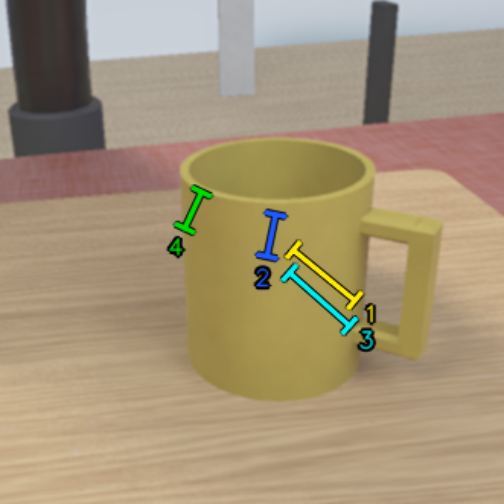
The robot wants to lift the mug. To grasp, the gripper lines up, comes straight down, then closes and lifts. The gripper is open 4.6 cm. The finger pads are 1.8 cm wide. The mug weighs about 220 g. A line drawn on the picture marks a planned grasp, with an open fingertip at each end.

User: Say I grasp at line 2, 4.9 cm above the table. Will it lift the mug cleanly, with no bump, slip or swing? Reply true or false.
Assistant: true
